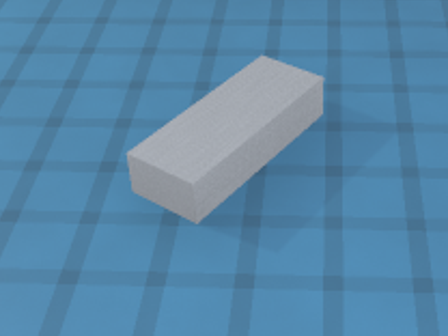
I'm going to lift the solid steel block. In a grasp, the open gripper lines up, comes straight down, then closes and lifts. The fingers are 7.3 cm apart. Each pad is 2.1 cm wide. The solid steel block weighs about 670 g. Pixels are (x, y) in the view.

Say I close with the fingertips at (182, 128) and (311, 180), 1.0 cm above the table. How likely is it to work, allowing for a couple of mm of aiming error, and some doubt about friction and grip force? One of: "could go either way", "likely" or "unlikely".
likely
